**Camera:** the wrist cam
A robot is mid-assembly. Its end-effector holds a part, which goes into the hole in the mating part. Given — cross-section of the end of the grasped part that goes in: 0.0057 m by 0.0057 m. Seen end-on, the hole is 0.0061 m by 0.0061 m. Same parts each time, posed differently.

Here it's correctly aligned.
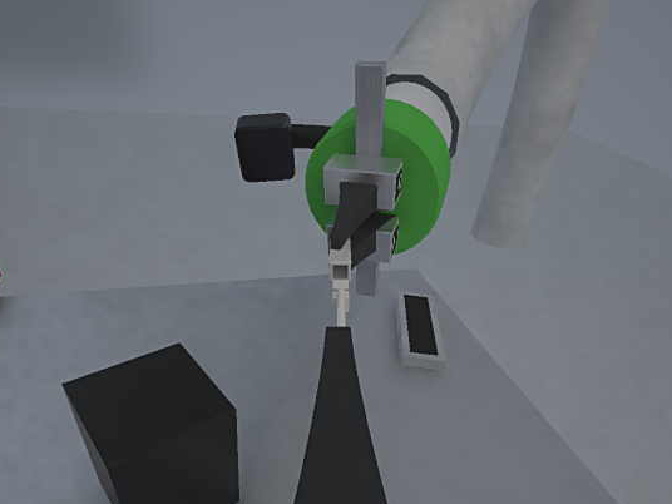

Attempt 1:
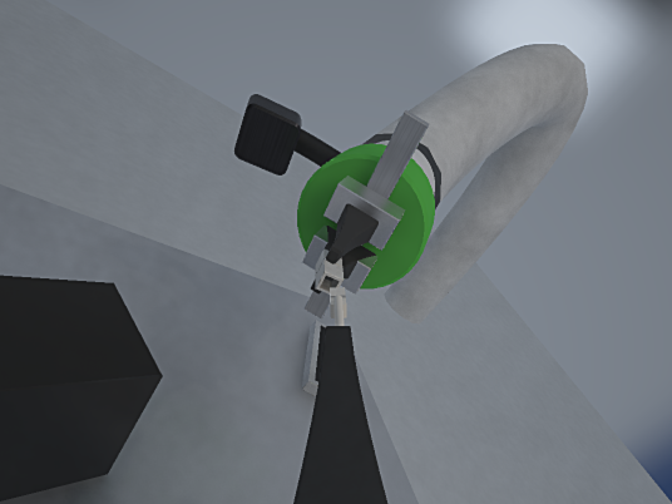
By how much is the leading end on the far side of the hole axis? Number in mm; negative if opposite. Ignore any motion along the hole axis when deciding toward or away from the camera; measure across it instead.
-1.1
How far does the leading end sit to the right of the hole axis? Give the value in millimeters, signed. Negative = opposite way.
2.9
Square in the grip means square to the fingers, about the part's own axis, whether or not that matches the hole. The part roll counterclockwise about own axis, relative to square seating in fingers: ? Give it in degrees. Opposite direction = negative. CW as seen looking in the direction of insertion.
0
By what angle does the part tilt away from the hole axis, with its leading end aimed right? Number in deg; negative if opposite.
0
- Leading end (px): (337, 293)

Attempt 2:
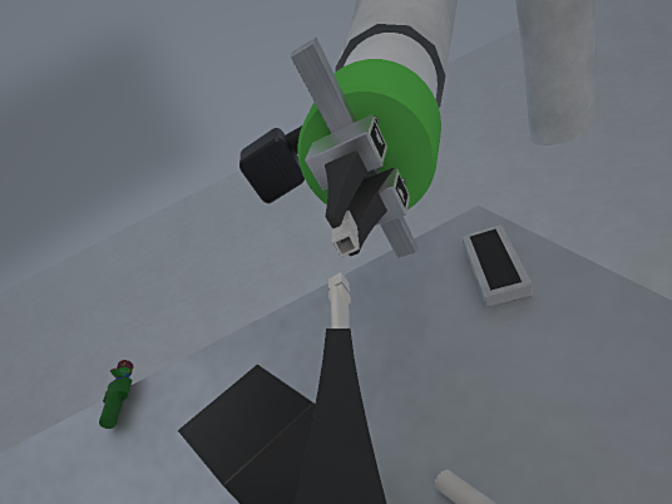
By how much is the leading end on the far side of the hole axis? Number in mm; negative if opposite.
2.5
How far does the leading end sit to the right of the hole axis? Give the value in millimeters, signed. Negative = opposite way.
-3.2
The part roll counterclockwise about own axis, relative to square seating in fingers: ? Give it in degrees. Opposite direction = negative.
32
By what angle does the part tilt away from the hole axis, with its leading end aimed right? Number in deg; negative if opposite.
-1
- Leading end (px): (338, 280)

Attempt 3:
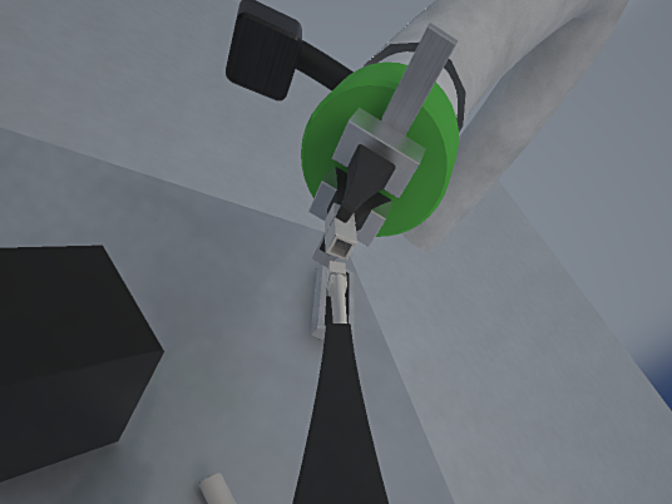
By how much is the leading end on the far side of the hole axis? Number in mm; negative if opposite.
6.8
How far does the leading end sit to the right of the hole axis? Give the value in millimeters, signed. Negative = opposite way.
-2.4
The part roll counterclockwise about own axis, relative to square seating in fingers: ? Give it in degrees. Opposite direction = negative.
-12
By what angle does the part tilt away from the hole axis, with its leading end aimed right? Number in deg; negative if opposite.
-1
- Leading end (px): (335, 267)

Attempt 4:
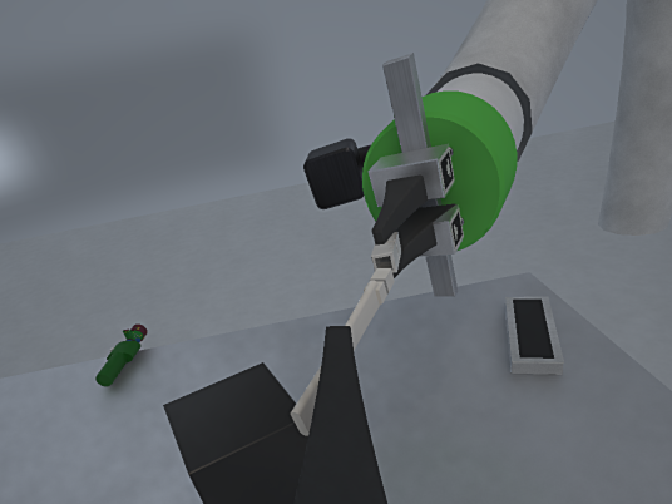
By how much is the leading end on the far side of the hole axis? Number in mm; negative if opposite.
-2.8
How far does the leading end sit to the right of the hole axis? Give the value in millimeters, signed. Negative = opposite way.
1.7
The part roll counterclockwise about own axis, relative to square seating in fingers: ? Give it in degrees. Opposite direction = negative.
15
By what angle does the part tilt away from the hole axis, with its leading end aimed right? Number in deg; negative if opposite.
10
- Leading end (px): (385, 274)

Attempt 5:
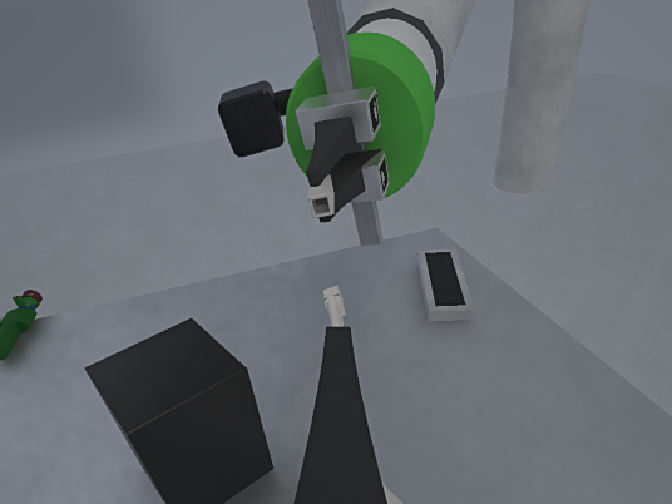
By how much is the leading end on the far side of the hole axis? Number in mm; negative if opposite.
24.8
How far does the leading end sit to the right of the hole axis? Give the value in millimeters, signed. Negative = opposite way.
5.7
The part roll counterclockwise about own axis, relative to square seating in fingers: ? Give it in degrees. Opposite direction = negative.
19
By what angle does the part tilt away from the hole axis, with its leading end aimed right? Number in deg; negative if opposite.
-4
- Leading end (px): (332, 293)

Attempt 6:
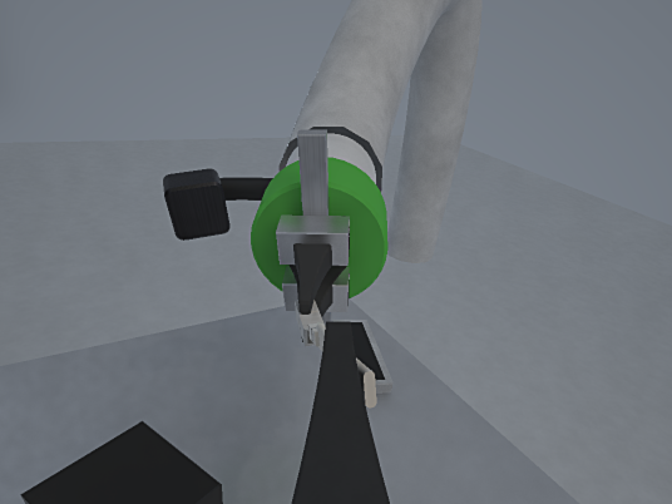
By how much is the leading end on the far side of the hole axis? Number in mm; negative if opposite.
-4.0
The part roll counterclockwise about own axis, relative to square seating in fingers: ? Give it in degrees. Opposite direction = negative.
0
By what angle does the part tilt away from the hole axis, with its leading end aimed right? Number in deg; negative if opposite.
-6
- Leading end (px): (315, 330)

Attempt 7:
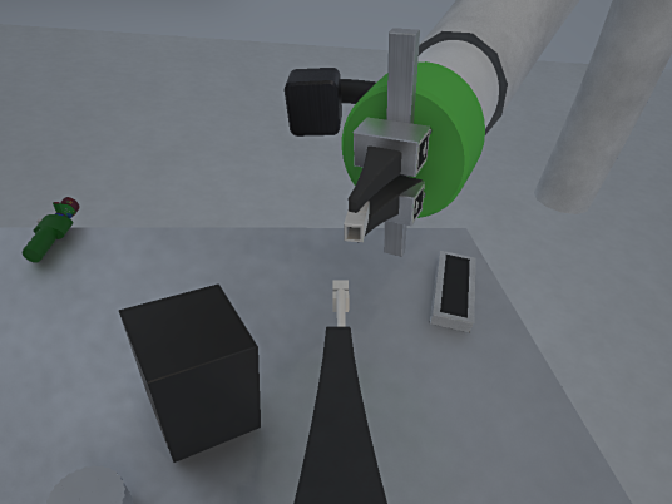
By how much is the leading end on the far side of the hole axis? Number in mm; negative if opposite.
-1.1
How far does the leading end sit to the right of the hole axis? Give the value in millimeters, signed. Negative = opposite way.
0.5
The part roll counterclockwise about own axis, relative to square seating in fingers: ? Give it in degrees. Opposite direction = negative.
0
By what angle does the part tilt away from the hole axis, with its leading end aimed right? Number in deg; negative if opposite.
-8
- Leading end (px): (340, 286)
